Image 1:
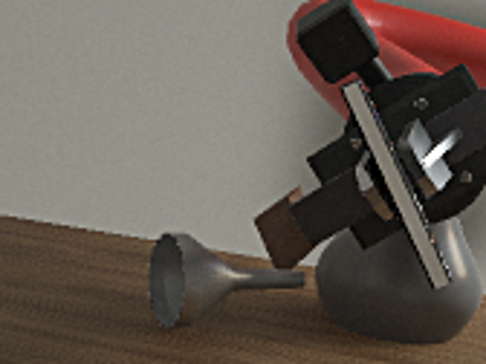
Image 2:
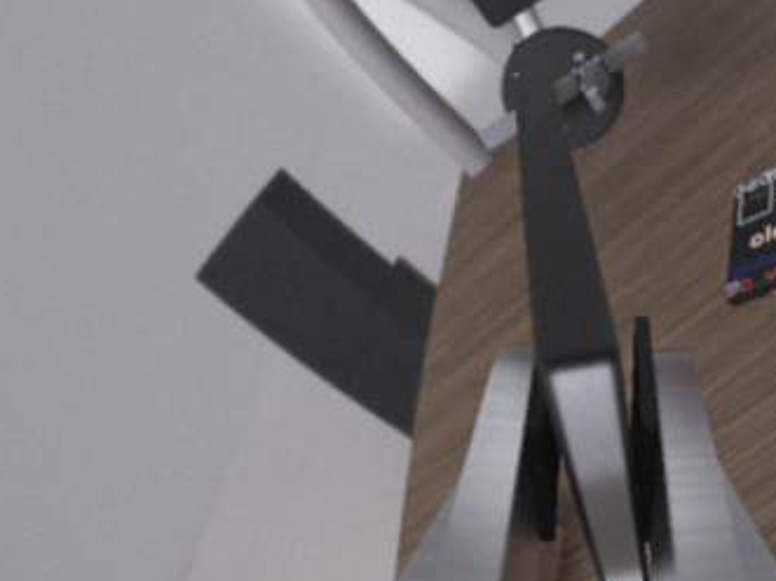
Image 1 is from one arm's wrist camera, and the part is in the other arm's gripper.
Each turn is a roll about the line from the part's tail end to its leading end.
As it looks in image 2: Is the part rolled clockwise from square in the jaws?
no
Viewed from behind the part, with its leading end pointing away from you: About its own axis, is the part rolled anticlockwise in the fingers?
yes
